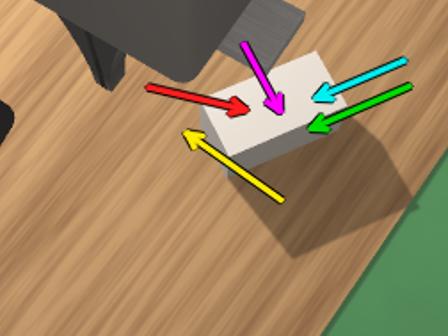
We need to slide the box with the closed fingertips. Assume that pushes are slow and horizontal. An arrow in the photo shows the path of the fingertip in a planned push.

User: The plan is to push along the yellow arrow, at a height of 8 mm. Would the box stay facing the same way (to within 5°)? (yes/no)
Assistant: no
